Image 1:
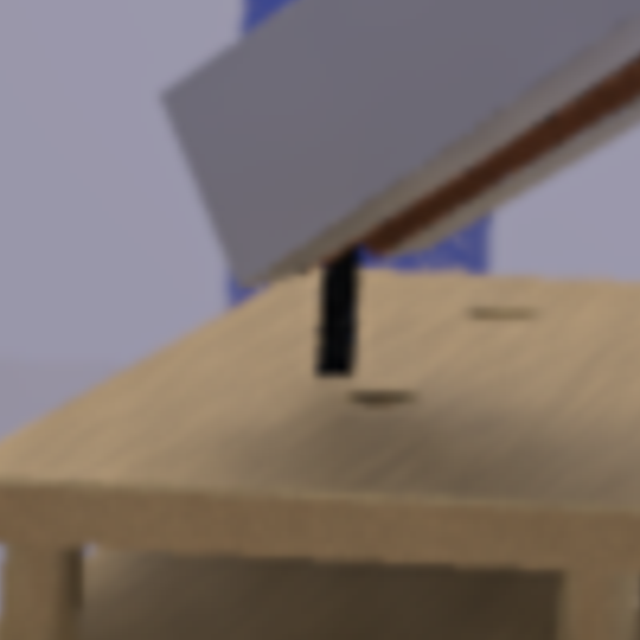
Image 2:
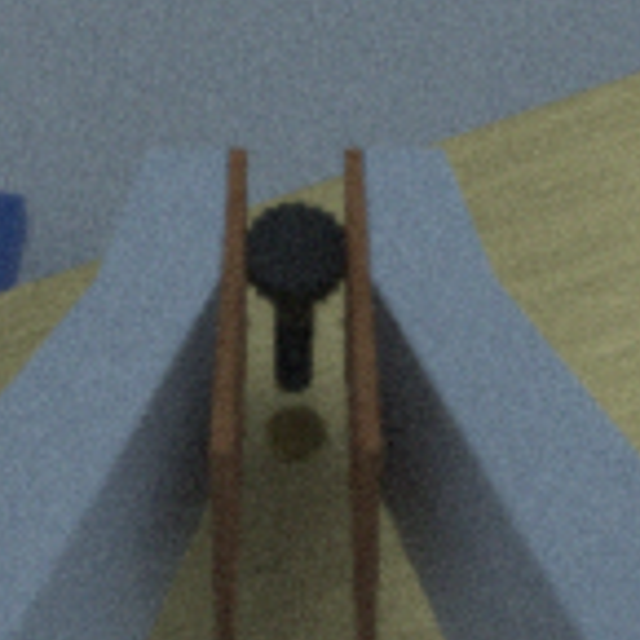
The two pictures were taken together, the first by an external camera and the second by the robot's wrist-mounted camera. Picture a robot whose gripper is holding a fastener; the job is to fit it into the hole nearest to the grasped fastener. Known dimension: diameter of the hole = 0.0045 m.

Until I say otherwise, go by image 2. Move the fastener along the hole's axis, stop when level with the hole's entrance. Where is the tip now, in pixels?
(293, 383)

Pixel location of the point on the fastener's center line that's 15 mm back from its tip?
(295, 275)

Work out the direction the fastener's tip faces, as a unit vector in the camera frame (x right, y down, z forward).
[-0.01, 0.54, 0.84]

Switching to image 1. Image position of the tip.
(334, 373)

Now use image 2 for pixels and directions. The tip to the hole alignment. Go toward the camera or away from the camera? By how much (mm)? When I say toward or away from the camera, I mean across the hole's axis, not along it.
toward, 3.7 mm

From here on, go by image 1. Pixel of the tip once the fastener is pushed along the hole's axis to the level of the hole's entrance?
(333, 391)

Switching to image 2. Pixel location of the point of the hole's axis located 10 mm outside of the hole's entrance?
(296, 365)

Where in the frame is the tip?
(293, 376)

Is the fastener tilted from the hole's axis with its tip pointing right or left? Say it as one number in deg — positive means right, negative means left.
0

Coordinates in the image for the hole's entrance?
(296, 428)

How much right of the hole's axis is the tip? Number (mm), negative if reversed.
-0.2

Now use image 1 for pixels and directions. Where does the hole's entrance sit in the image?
(380, 397)

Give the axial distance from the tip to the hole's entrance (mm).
1.2 mm

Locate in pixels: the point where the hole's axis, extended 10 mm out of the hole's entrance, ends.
(388, 245)
